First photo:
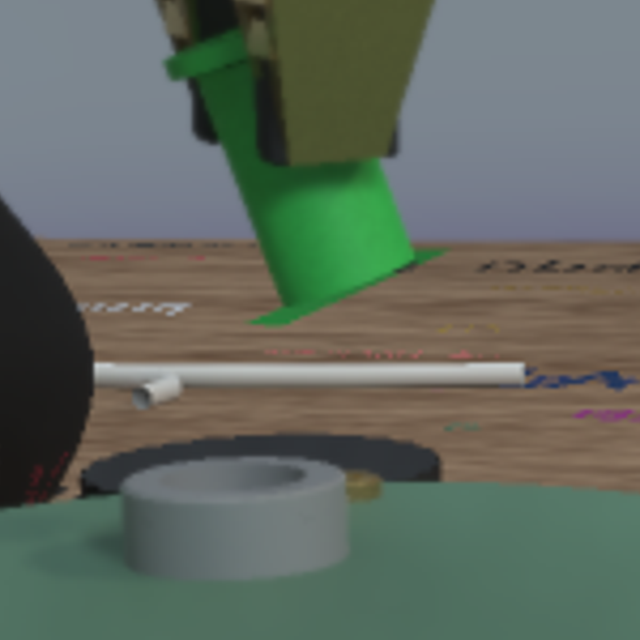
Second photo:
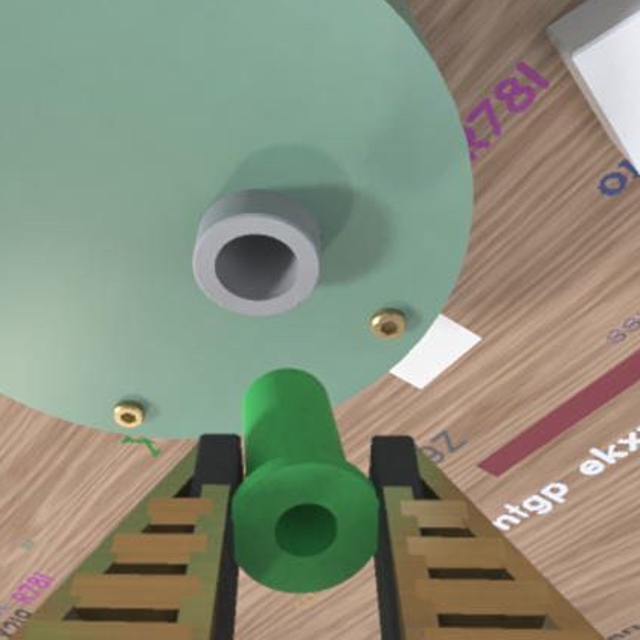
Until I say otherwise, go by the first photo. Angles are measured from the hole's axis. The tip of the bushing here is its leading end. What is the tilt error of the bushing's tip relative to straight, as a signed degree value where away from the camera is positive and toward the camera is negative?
-2°

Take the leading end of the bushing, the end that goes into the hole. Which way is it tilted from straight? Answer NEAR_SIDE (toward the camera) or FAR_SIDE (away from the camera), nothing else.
NEAR_SIDE

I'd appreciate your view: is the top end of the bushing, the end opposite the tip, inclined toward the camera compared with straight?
No

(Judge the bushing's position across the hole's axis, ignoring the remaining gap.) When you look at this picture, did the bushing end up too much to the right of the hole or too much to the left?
right

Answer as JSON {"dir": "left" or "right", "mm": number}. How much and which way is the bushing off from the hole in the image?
{"dir": "right", "mm": 11}

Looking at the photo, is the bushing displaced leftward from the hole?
No

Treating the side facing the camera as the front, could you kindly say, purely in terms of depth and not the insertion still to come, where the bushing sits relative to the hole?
Behind it

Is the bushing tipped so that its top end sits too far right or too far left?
left

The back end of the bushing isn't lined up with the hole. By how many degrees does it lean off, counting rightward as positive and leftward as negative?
-18°
